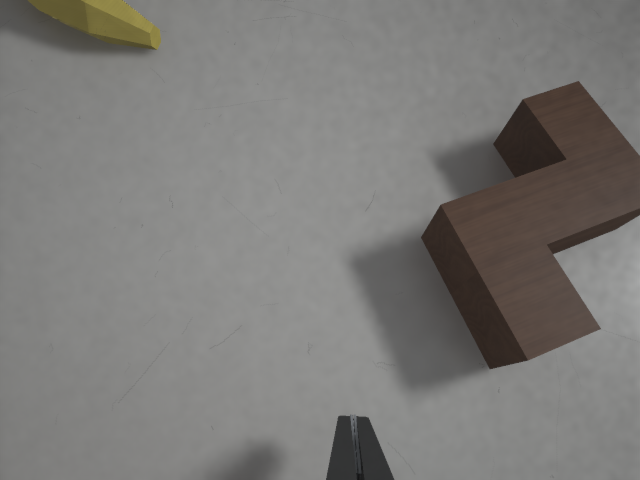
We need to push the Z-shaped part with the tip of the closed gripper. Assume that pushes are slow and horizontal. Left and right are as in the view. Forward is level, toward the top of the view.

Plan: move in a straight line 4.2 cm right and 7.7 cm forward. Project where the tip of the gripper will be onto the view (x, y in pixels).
[462, 186]

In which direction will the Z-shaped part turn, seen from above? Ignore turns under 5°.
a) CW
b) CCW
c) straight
a

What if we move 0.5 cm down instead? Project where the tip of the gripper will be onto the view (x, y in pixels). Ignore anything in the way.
[351, 422]

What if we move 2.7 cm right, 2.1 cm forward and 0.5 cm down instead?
[435, 348]

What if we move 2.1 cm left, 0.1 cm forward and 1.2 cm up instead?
[275, 421]

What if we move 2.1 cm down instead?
[347, 420]
